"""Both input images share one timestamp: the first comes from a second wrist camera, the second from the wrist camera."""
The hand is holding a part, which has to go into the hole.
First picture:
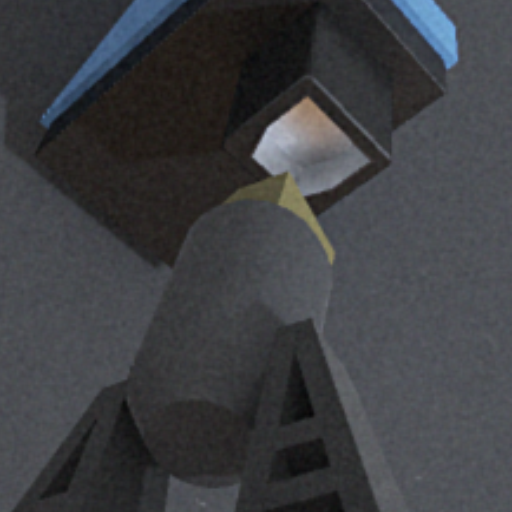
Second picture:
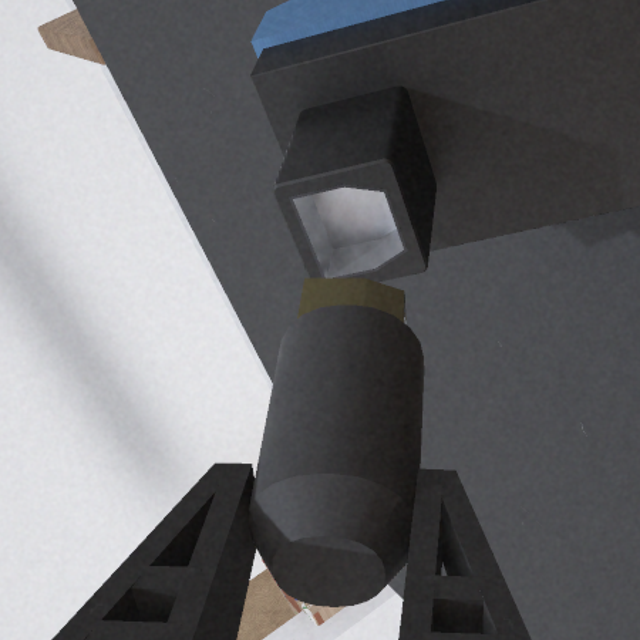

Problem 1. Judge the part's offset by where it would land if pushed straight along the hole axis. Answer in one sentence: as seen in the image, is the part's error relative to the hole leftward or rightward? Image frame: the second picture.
Its error is rightward.
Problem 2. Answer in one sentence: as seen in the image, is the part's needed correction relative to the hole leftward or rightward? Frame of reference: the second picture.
Its needed correction is leftward.
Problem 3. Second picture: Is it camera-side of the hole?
No.
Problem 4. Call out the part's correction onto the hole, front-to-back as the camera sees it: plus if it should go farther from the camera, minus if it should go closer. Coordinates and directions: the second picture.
-1.3 mm
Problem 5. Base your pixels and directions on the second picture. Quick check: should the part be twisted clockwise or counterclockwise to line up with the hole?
counterclockwise
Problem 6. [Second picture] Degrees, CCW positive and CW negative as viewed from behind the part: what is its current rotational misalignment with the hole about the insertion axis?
-15°
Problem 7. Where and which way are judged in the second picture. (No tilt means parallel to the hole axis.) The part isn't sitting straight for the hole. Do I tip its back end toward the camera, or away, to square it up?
Toward
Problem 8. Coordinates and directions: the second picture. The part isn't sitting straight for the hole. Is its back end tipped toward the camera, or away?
Away
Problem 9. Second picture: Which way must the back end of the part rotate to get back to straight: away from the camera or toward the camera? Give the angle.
Toward the camera, 4°
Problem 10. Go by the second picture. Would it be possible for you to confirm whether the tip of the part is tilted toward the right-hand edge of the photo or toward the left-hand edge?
It is tilted toward the left-hand edge.
